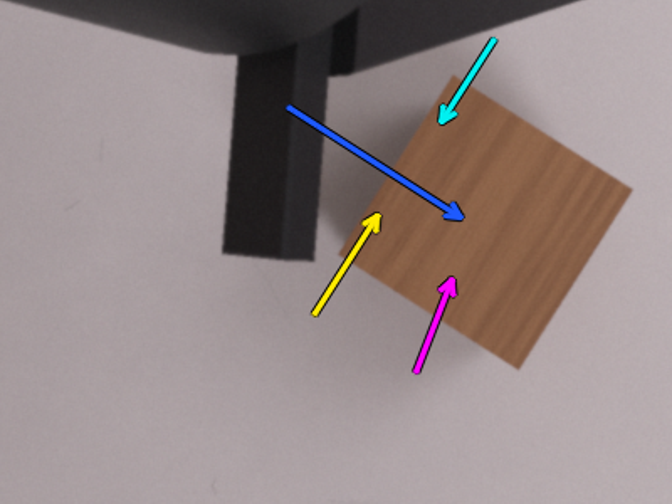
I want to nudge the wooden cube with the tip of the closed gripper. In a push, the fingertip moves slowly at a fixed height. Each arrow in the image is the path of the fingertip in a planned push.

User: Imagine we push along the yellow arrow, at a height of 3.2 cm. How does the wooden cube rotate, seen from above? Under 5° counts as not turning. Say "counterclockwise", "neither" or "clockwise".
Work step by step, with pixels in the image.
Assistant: The push goes from (314, 313) to (377, 215).
In the image, it goes mostly up.
The center of mass is at (476, 222).
The push's line passes left of the center of mass.
Pushing up, left of the center of mass, turns it clockwise.
Answer: clockwise
